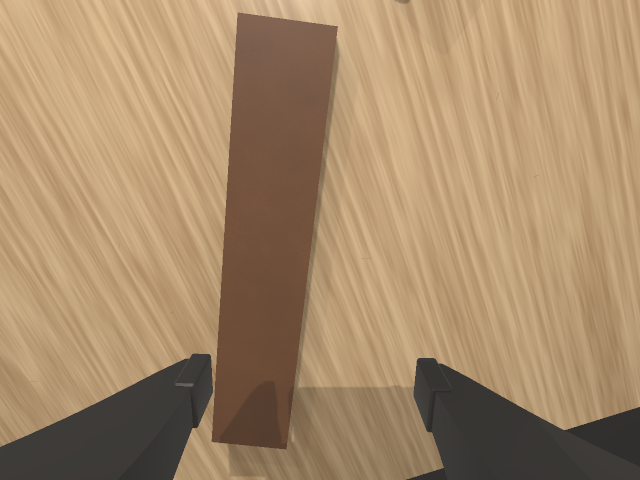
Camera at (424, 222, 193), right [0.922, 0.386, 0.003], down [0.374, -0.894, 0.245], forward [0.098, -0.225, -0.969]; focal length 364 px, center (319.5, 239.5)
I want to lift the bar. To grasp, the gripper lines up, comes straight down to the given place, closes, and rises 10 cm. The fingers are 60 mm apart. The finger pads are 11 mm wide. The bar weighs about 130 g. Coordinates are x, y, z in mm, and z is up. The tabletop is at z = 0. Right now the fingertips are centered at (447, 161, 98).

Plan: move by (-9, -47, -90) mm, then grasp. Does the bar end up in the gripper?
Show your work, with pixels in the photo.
Open fingertips: (215, 339) and (322, 341)
Their height above the table: 8 mm
Way in: clear.
The fingers overlap it by 6 mm from their tips.
Width at the pads: 44 mm
Once gripped, the pads press on it head-on.
Weight: about 130 g
Center of mass: (267, 259), 47 mm horizontally from the middle of where it's gripped
The pads can hold that.
Answer: Yes
